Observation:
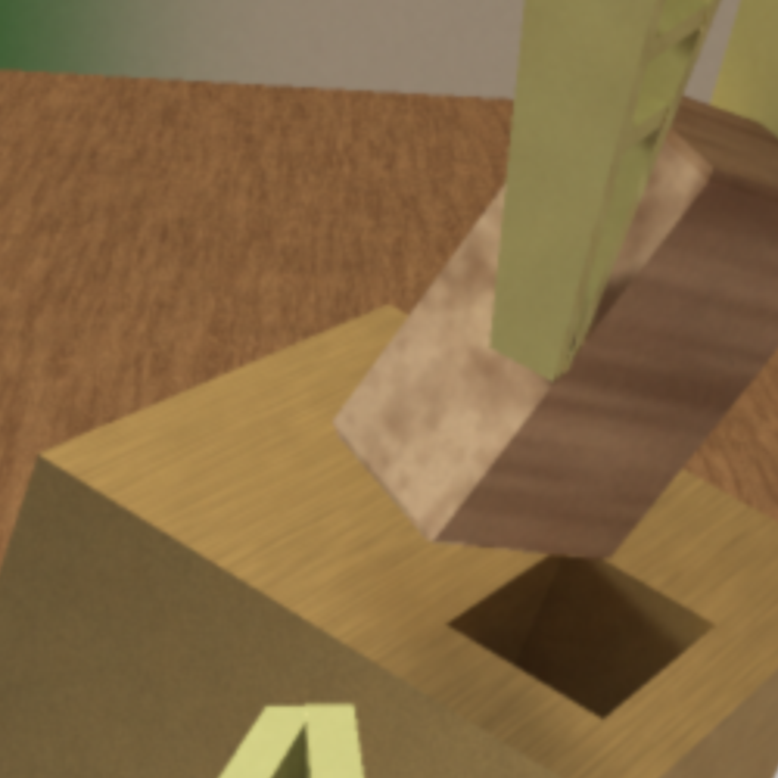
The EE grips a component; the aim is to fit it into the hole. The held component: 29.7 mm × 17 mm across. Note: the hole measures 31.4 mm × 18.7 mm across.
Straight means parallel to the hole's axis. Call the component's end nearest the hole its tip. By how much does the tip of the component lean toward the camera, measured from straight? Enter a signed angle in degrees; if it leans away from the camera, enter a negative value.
5°
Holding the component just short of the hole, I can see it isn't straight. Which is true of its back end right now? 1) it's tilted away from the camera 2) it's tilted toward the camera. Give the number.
1
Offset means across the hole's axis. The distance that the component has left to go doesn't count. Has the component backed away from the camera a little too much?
No
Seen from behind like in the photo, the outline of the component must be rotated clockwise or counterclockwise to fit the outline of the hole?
counterclockwise
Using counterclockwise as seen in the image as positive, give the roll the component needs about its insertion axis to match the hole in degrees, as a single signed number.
19
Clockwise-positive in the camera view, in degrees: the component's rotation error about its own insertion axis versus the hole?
19°
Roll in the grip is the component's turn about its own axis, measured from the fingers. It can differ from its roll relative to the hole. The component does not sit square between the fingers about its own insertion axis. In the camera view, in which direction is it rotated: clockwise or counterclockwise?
Clockwise
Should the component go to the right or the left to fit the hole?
It should go to the right.
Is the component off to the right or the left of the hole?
It's off to the left.
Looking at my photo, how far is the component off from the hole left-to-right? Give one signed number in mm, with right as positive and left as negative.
-15.8 mm
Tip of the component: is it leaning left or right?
Left.
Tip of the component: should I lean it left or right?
Right.
